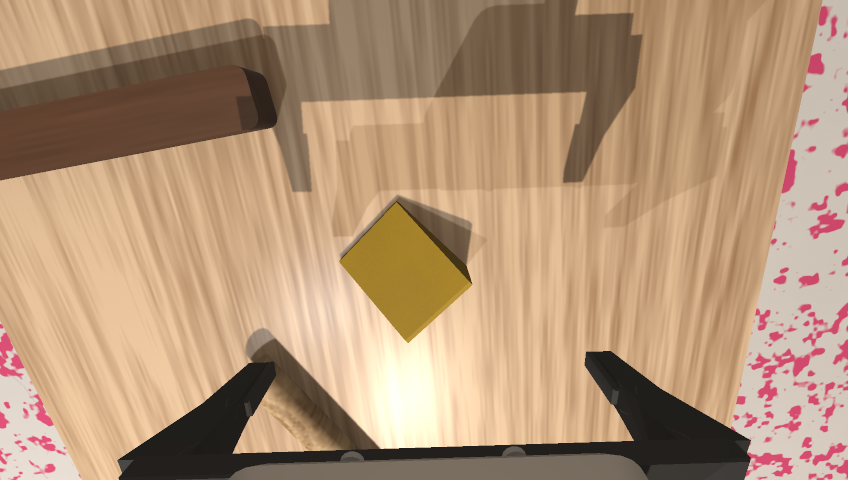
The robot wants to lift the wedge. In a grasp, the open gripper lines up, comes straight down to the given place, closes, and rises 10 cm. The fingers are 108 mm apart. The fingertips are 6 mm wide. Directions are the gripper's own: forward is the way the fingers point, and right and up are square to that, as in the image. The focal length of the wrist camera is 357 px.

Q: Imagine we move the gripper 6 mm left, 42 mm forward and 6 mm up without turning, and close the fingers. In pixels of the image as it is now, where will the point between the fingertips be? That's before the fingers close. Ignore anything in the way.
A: [415, 294]

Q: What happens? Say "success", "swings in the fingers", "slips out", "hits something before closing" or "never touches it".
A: slips out

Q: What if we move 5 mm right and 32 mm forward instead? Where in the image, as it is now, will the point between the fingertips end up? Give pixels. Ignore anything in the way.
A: [440, 316]

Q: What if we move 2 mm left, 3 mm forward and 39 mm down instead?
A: [428, 442]

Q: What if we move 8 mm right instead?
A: [451, 361]
